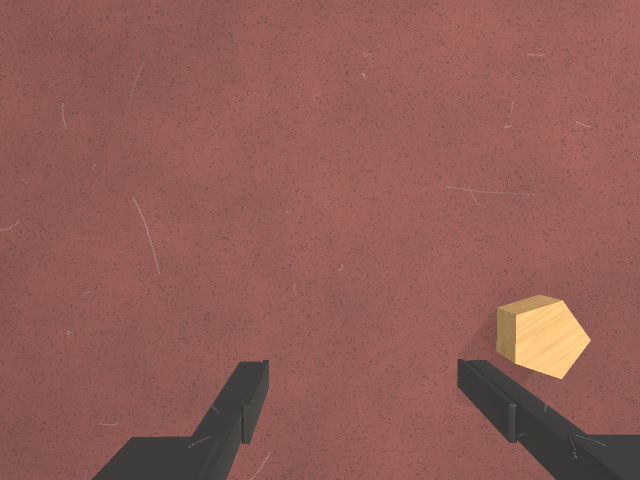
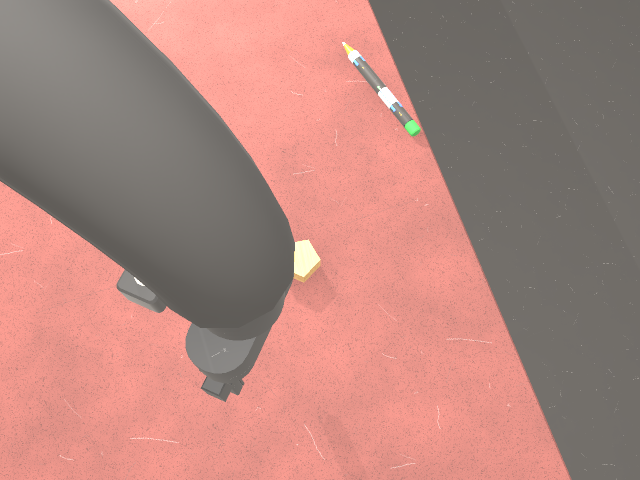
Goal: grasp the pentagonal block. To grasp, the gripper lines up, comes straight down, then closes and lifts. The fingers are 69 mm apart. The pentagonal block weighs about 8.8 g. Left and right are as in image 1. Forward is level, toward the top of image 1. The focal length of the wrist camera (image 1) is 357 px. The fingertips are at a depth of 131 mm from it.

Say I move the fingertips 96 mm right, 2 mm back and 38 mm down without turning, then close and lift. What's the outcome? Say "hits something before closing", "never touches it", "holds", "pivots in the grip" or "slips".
holds
